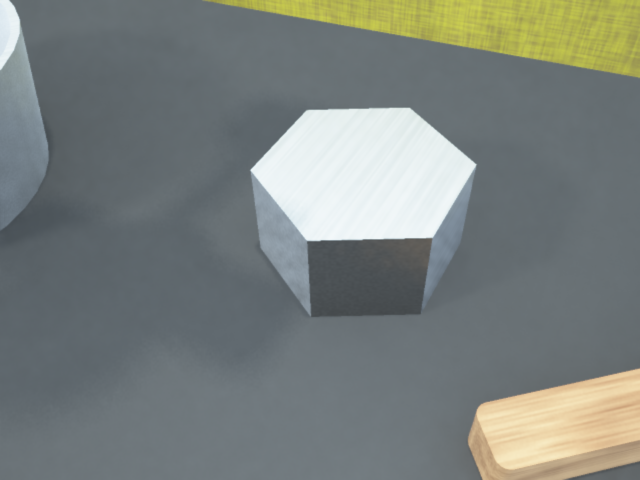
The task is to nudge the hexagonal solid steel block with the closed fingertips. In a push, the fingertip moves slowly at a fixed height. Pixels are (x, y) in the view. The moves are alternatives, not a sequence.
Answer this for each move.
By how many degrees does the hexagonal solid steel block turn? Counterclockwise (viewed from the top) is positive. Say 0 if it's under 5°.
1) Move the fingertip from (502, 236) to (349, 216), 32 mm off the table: -32
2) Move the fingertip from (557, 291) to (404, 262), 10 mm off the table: -17
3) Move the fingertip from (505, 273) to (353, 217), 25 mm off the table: -25
